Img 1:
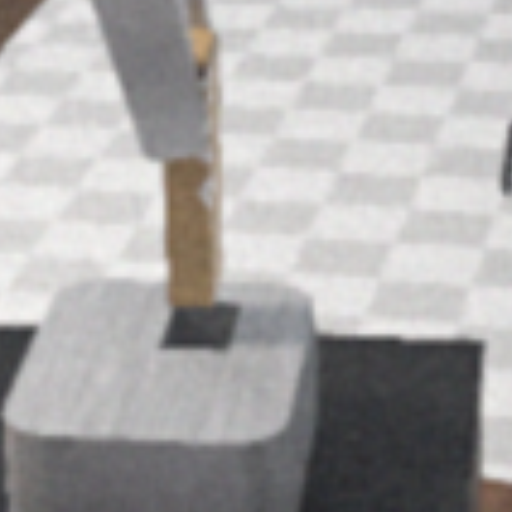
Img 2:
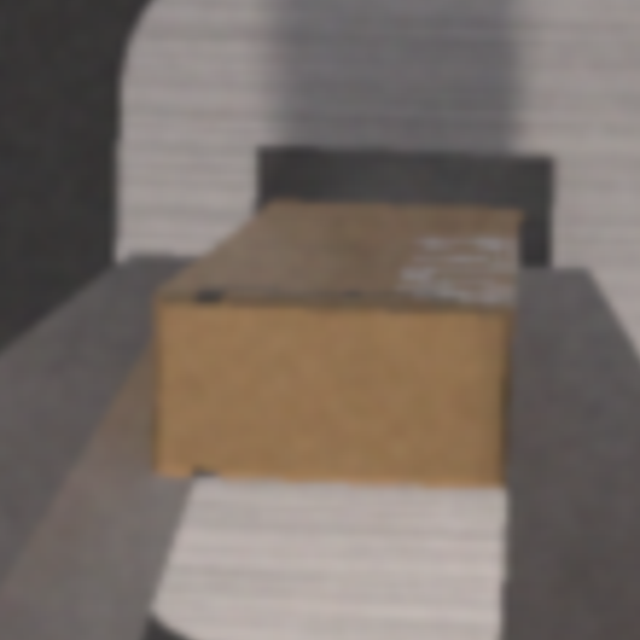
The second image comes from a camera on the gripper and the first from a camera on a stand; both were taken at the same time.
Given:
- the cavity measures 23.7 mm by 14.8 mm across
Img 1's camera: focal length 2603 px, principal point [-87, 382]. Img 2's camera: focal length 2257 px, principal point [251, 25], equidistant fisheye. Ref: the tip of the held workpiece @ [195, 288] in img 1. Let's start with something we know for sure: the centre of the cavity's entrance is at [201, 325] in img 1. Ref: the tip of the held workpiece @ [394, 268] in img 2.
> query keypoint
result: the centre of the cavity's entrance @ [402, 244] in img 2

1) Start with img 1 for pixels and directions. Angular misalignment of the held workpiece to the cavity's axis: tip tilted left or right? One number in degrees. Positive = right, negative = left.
0

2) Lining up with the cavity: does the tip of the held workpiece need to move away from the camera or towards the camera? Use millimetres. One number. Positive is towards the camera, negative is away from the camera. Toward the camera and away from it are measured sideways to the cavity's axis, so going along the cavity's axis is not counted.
0.2
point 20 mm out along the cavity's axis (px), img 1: [198, 240]
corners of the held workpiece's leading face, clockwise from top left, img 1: [181, 270], [221, 271], [211, 306], [169, 305]
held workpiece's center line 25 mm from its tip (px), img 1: [192, 179]
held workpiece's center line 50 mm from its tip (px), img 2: [338, 378]
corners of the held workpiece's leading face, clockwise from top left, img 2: [280, 207], [512, 215], [508, 328], [278, 320]
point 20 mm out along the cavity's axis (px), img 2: [386, 274]
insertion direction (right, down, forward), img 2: [0.12, -0.01, 0.99]
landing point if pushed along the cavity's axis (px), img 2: [401, 255]
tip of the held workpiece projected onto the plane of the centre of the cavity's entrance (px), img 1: [196, 325]

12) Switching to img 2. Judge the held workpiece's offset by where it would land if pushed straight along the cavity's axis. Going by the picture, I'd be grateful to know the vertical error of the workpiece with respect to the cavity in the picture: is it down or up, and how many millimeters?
Down, 0.9 mm

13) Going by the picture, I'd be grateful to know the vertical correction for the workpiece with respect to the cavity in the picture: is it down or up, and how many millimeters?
Up, 0.9 mm
